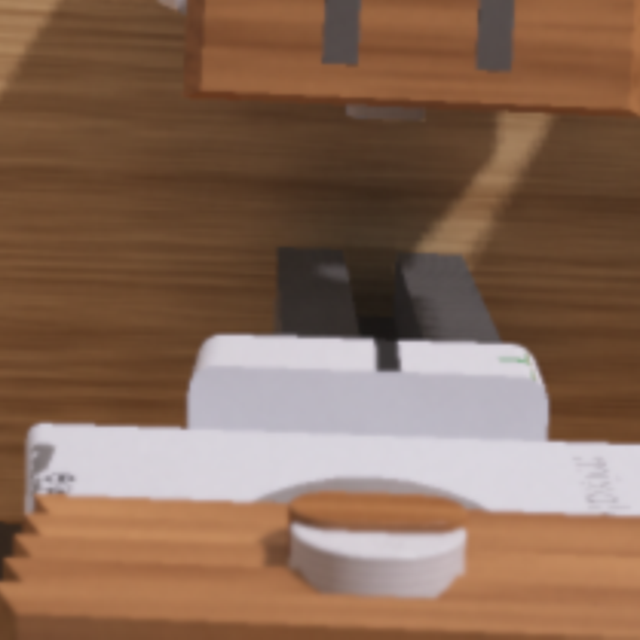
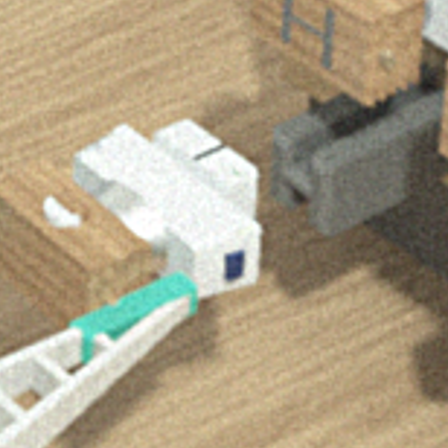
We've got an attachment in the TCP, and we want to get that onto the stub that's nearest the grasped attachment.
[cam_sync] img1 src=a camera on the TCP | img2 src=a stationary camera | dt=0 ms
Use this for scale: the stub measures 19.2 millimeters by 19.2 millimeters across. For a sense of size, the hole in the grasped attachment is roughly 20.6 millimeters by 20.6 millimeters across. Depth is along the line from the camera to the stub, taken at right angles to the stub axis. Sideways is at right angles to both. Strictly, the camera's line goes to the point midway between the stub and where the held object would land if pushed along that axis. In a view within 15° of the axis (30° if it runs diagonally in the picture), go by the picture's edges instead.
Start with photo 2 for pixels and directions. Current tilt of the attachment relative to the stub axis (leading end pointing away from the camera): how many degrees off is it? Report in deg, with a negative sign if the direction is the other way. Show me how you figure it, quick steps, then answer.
If it were straight, the attachment would be seen about 55° from end-on
It's seen about 56° from end-on
Its back end leans 56 - 55 = 1° away from the camera, so its leading end points toward the camera
Final answer: -1
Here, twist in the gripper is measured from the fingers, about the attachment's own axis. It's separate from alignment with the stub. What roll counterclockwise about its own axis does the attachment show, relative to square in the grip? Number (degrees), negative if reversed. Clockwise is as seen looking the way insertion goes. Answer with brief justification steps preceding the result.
Across its leading end, its midline runs from [215, 232] to [221, 142]
Square in the fingers, that would run from [215, 232] to [221, 142]
So it's rolled about 0°
Final answer: 0
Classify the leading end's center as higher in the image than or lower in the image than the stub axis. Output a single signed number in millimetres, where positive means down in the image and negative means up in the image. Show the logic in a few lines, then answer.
Leading end at [218, 188], stub at [295, 185]
Gap along the axis ≈ 20.4 mm
Pushed straight on, it lands at [283, 155]
Its miss has a component of 31.9 px up in the image
Scale that way ≈ 4.61 px/mm
Offset = 31.9 / 4.61 = 6.9 mm
Final answer: -6.9
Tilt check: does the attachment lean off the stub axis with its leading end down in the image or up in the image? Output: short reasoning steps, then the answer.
Leading end at [218, 188]
50 mm back along its center line: [40, 265]
If it were straight, that would be at [46, 274]
The difference has a component of 10.0 px up in the image
At about 4.91 px/mm, that's 10.0 / 4.91 = 2.0 mm
Its back end leans asin(2.0 / 50) = 2° that way, so its leading end points down in the image
Final answer: Down
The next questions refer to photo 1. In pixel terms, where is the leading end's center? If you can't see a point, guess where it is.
[362, 505]
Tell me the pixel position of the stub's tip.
[396, 495]
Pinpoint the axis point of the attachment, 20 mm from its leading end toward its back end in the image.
[365, 606]
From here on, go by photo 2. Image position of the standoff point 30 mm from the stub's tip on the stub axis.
[198, 234]
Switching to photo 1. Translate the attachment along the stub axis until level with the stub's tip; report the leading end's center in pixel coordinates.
[349, 422]
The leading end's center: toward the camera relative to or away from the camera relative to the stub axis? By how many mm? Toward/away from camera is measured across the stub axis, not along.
Toward, 6.6 mm
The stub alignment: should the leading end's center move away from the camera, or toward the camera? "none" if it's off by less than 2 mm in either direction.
Away
